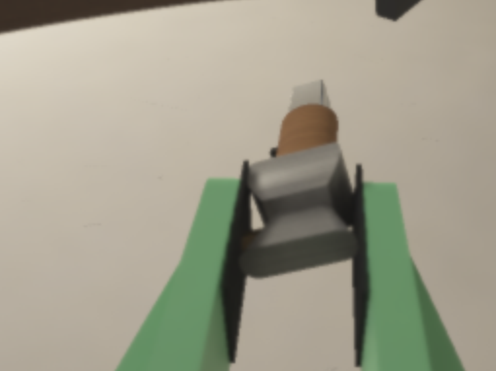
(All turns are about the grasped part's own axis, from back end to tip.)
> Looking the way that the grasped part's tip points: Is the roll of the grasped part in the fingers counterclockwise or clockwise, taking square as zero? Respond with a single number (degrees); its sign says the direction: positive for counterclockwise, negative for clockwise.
17.3
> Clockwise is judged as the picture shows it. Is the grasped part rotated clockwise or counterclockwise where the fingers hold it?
Counterclockwise
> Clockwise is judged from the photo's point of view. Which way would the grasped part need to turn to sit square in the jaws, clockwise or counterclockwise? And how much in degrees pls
Clockwise, 17.3°
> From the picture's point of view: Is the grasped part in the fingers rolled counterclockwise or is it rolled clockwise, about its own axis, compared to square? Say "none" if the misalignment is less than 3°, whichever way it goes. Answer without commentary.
Counterclockwise
